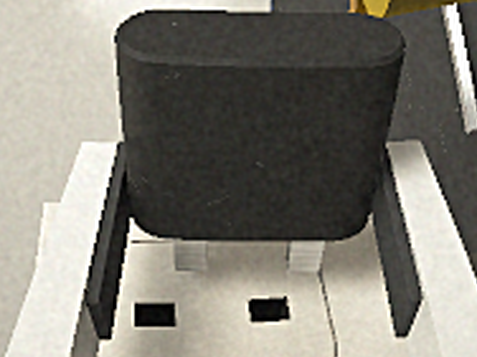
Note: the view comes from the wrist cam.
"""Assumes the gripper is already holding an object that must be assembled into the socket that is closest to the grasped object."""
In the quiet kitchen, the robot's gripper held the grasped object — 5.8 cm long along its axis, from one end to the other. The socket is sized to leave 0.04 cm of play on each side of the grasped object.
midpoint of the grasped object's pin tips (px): [246, 266]
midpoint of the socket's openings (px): [212, 313]
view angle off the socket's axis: 26°
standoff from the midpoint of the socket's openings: 2.8 mm
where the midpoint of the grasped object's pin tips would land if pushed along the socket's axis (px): [245, 272]
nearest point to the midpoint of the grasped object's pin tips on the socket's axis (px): [212, 307]

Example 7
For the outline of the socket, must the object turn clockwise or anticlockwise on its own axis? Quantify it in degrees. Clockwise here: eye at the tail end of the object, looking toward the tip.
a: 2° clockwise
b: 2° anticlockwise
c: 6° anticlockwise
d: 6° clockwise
c

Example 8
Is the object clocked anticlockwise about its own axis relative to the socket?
no

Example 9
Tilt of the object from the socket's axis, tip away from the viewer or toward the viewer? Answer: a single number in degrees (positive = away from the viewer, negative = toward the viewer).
-6

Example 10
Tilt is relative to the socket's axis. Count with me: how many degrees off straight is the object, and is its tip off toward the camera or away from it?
6 degrees, toward the camera.

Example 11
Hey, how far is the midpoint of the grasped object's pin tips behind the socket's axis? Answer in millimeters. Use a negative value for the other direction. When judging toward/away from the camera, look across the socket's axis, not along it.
10.5

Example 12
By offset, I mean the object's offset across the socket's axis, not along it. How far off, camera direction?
10.5 mm too far from the camera.

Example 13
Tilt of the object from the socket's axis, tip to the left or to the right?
right

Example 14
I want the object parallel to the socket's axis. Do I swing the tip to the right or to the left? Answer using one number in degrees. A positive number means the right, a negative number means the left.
-2

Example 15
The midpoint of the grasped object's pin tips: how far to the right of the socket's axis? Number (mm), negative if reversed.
5.7

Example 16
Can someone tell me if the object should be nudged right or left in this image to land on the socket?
It should be nudged left.
